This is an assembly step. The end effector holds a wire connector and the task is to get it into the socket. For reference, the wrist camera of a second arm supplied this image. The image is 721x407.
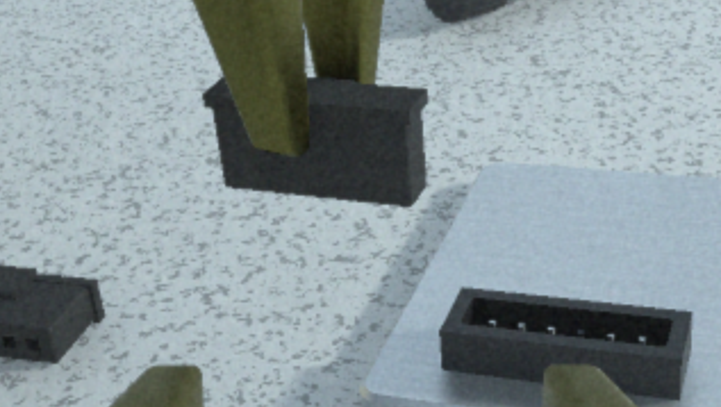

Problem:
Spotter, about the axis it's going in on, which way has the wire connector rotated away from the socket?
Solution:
Clockwise
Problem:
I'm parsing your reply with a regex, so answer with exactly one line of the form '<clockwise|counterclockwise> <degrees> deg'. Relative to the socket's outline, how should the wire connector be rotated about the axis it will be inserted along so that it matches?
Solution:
counterclockwise 2 deg
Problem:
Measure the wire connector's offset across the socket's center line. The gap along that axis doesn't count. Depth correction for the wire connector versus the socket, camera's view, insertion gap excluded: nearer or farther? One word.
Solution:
nearer
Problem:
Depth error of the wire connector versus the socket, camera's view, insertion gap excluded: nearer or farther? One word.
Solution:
farther
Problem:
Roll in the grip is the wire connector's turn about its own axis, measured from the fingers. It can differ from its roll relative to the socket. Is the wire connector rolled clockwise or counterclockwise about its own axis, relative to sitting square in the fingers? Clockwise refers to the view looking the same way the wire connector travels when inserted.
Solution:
counterclockwise
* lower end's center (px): (324, 187)
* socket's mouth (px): (565, 321)
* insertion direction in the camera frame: [0.09, 0.85, 0.51]
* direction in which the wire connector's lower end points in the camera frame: [0.09, 0.85, 0.51]
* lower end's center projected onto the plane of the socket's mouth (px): (338, 301)
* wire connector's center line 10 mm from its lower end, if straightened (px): (316, 121)
